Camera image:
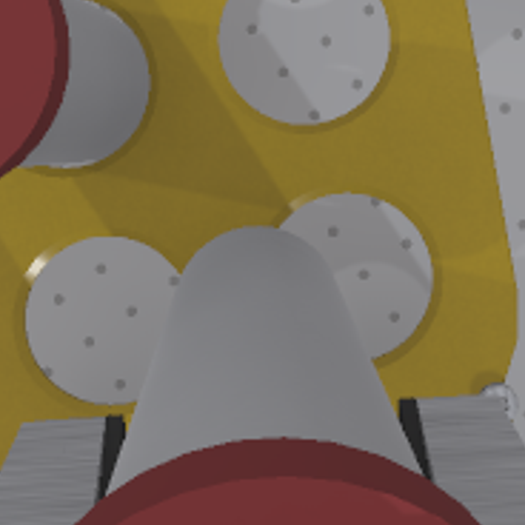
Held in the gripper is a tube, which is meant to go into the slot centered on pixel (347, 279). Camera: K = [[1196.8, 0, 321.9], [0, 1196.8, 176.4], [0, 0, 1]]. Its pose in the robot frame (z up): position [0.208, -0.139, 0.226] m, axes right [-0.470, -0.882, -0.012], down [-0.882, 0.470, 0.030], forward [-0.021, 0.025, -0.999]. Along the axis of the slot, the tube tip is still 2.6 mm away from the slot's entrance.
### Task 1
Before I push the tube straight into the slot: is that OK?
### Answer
No. Swing the tube's back end 4° to the left and 3° toward the top of the picture, pivoting on its tip. Move the tube 12.2 mm to the right and 3.5 mm toward the top of the picture. Then slide it straight in.
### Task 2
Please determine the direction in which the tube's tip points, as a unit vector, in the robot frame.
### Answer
[0.08, 0.04, -1.00]
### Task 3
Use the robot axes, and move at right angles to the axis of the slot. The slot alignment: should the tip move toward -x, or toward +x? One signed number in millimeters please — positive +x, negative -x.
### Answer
-2.6
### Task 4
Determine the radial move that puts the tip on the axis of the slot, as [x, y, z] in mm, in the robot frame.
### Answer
[-2.6, -12.4, 0.0]
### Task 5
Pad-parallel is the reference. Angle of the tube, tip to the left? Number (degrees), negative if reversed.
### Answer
0
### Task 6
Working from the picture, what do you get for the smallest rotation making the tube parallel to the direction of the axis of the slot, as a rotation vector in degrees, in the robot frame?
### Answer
[-3, 4, 0]
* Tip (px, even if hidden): (257, 307)
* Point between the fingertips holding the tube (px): (262, 421)
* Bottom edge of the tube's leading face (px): (257, 380)
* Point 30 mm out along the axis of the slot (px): (349, 310)
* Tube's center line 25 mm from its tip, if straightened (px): (242, 337)
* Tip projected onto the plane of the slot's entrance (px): (258, 304)
